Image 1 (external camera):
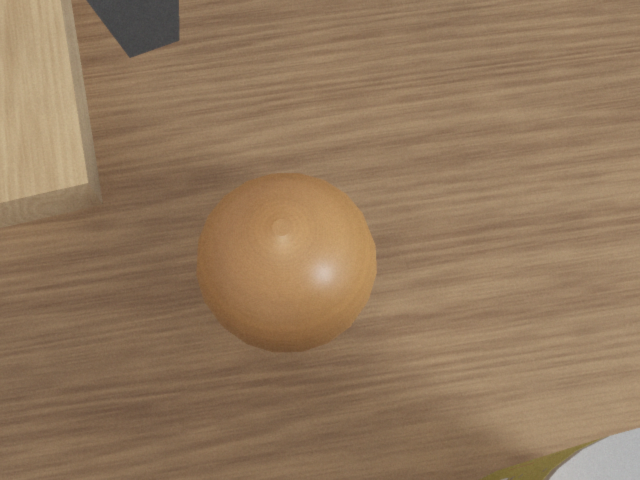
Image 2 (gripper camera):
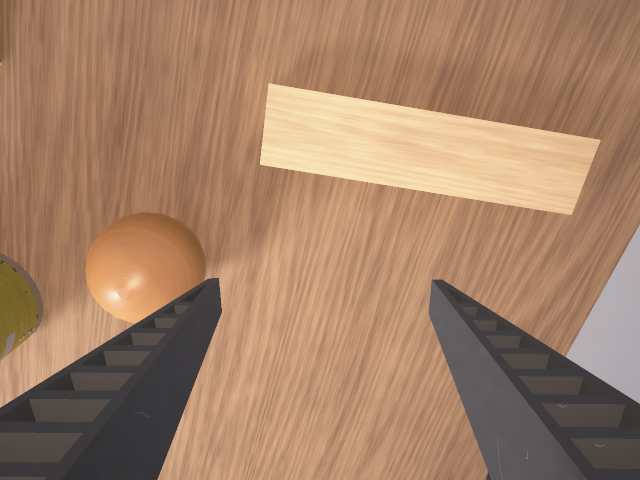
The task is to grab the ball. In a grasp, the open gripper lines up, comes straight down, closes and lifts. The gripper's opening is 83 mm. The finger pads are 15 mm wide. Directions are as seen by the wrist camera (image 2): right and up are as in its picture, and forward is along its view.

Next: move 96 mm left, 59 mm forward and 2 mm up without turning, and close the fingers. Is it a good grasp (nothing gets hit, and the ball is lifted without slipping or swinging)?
Yes.
